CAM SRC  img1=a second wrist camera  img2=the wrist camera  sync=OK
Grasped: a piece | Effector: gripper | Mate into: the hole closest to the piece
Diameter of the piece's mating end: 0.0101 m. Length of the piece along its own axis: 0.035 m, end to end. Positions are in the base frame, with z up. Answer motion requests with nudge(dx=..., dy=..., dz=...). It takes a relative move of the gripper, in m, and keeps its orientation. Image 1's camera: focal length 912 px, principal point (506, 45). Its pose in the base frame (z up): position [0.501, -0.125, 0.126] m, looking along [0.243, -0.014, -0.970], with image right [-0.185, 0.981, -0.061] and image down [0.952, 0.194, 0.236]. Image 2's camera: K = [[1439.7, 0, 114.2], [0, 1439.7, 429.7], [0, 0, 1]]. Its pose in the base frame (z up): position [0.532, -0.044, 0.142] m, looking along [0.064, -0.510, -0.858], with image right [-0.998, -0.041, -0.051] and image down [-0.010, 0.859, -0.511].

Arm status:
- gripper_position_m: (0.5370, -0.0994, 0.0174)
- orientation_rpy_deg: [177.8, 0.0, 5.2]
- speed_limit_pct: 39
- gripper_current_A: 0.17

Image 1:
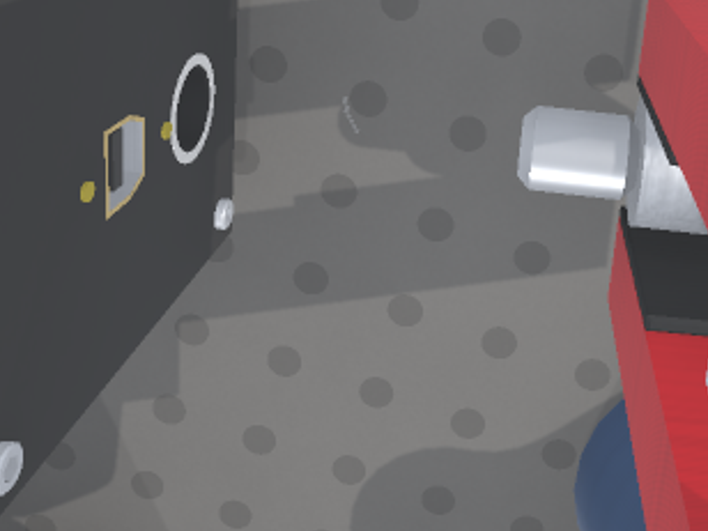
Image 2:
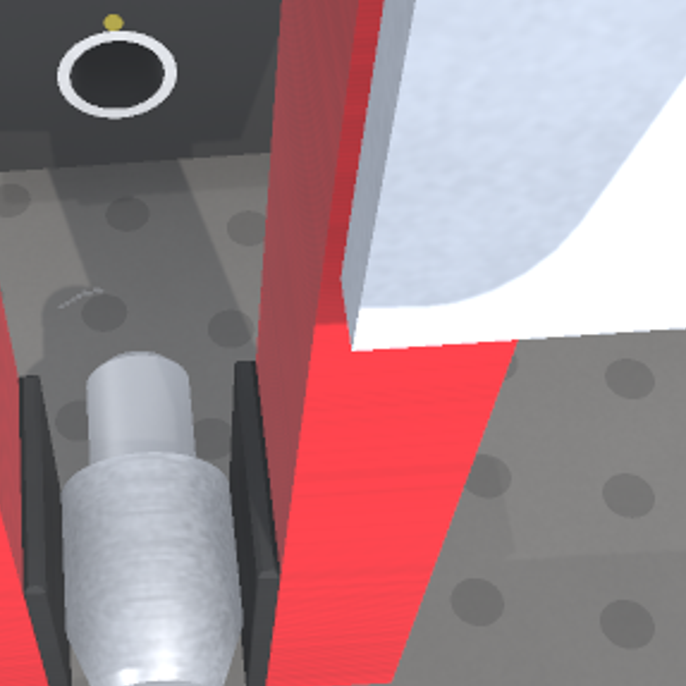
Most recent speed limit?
39%
